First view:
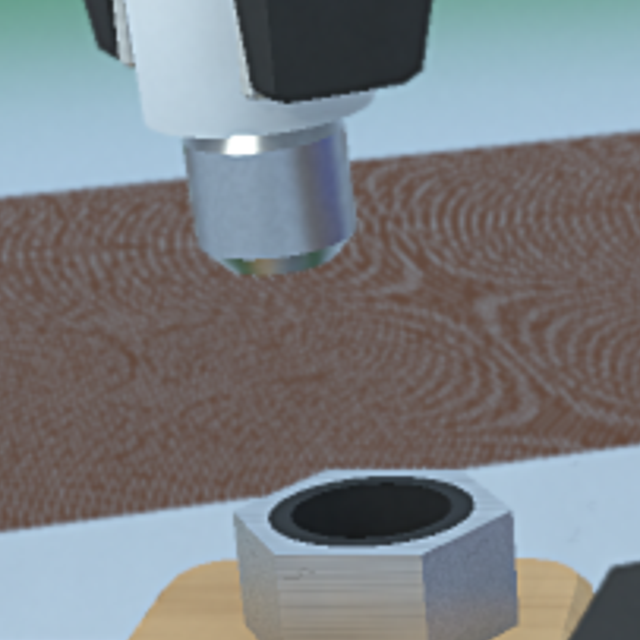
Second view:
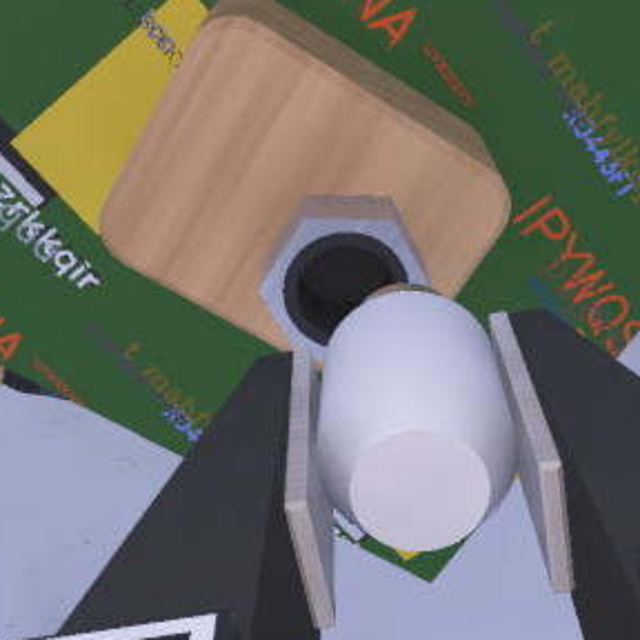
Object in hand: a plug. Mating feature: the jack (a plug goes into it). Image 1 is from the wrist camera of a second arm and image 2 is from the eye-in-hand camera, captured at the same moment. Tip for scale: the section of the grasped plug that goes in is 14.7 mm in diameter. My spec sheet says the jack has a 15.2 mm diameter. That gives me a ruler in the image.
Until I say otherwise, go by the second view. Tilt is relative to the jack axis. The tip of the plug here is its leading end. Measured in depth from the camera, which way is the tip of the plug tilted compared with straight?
Away from the camera
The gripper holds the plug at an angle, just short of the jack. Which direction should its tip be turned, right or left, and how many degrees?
Left, 1.6 degrees
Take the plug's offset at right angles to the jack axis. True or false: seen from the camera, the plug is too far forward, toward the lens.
True
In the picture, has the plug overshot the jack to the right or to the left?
It has overshot to the right.
